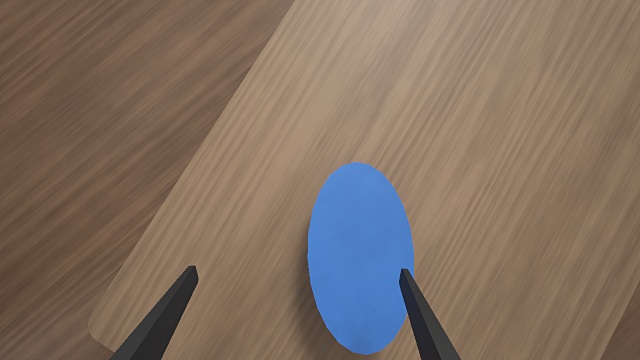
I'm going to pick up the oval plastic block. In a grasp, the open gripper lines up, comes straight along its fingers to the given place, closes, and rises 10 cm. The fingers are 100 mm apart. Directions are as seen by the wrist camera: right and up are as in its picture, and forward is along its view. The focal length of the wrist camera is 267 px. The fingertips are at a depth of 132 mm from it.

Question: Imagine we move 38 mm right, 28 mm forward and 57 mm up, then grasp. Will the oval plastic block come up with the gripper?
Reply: No.
